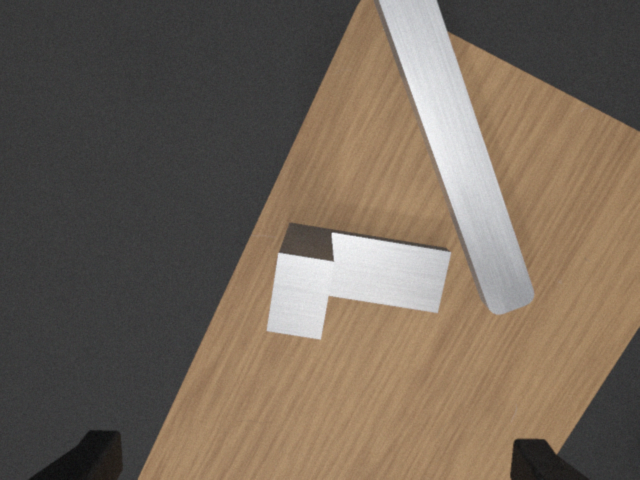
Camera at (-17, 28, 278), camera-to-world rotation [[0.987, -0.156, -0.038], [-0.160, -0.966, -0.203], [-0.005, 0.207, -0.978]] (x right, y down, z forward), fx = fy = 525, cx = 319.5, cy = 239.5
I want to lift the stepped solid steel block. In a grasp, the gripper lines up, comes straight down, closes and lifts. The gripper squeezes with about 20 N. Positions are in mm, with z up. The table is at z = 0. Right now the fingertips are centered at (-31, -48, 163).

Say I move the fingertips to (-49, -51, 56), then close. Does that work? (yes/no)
yes
